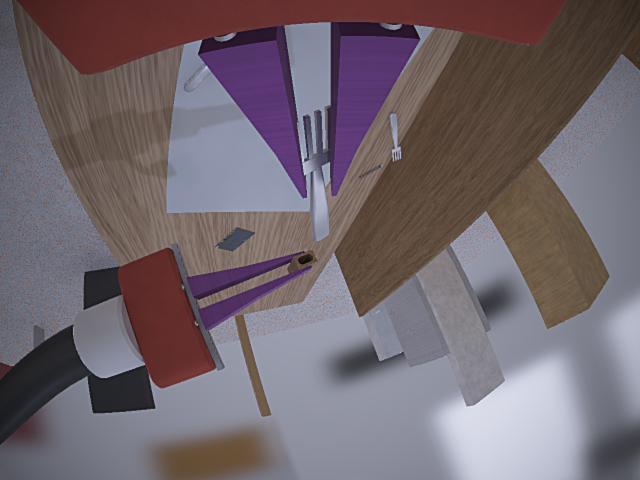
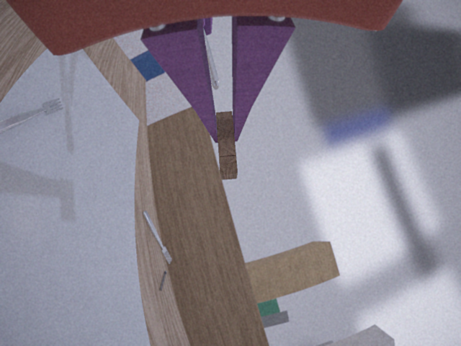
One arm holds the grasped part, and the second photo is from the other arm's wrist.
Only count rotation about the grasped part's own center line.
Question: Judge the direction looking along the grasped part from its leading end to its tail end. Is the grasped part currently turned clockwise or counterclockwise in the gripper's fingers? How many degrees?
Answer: Clockwise, 29.0°
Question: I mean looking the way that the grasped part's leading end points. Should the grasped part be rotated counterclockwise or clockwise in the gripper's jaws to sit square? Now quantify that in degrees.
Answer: Clockwise, 29.0°
